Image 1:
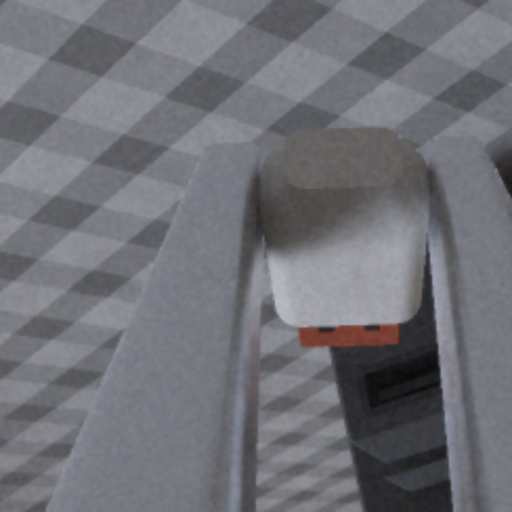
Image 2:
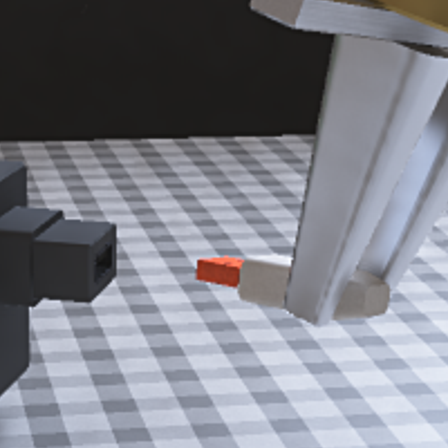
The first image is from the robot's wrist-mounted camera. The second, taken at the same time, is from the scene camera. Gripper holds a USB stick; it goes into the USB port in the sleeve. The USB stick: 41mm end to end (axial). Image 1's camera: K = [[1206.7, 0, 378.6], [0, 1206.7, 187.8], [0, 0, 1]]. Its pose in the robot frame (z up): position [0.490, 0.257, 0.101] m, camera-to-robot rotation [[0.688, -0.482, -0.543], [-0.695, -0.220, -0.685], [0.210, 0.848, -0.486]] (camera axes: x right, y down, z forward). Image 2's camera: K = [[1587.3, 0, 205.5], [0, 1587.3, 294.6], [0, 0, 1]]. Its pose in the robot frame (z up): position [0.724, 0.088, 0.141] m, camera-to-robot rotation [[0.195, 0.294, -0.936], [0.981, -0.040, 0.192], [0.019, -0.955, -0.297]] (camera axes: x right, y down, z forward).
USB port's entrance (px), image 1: [407, 377]
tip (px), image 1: [349, 329]
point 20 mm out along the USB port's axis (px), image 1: [354, 335]
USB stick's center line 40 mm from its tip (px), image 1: [343, 162]
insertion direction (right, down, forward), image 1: [0.36, 0.40, 0.85]
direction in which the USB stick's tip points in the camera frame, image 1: [-0.01, 0.49, 0.87]
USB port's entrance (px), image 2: [103, 262]
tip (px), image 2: [211, 268]
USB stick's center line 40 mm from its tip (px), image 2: [373, 299]
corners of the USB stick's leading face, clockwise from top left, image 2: [196, 259], [227, 256], [225, 276], [194, 279]
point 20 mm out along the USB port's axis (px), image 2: [191, 269]
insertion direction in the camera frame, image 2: [-0.98, -0.08, 0.20]
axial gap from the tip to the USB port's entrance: 24.5 mm
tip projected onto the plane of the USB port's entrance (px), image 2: [102, 259]
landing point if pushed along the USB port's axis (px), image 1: [416, 382]
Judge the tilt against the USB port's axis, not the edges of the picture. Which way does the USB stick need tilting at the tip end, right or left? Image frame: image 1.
Right
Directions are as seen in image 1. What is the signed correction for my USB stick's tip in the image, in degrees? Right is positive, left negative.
21°
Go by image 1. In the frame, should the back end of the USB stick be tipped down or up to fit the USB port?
down
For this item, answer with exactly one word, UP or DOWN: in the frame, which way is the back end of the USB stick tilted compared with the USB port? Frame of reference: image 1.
UP
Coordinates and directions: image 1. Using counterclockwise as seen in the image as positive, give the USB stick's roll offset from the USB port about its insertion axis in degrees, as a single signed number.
-10
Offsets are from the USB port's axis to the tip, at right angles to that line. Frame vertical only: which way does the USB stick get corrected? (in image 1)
Toward the top
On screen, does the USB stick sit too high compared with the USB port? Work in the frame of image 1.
No
